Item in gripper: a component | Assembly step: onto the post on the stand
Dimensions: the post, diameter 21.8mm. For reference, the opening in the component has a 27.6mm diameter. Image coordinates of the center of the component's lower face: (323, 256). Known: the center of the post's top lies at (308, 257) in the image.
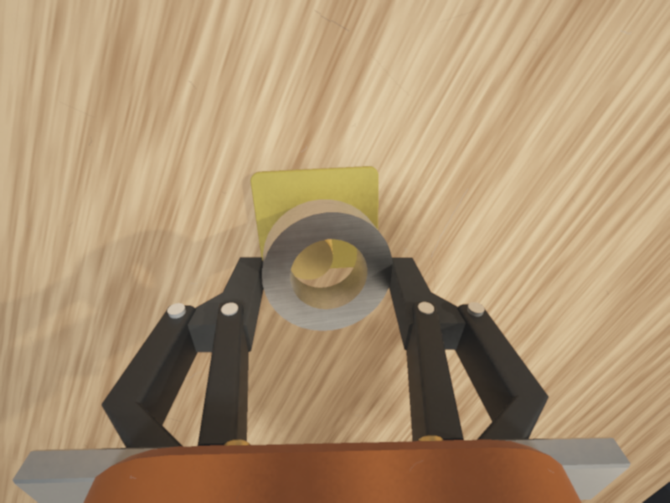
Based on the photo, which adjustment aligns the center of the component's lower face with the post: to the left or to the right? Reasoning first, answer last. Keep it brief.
Leading end at (323, 256), post at (308, 257)
Gap along the axis ≈ 12.9 mm
Pushed straight on, it lands at (322, 244)
Its miss has a component of 14.3 px to the right
Scale that way ≈ 2.31 px/mm
Offset = 14.3 / 2.31 = 6.2 mm
Answer: Left

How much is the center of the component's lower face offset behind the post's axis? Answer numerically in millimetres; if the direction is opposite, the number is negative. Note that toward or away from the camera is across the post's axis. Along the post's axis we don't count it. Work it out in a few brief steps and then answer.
Leading end at (323, 256), post at (308, 257)
Gap along the axis ≈ 12.9 mm
Pushed straight on, it lands at (322, 244)
Its miss has a component of 13.4 px toward the viewer
Scale that way ≈ 2.12 px/mm
Offset = 13.4 / 2.12 = 6.3 mm
Answer: -6.3

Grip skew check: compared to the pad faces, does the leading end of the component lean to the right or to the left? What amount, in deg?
7° left

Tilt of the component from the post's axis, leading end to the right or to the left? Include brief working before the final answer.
Leading end at (323, 256)
10 mm back along its center line: (326, 267)
If it were straight, that would be at (323, 267)
The difference has a component of 3.4 px to the right
At about 2.7 px/mm, that's 3.4 / 2.7 = 1.3 mm
Its back end leans asin(1.3 / 10) = 7° that way, so its leading end points to the left
Answer: Left

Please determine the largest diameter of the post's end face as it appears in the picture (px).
50

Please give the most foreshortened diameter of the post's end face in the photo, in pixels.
45

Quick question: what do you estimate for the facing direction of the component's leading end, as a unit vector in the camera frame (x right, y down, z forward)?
[-0.16, -0.40, 0.90]

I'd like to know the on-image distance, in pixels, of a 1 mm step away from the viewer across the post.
2.1
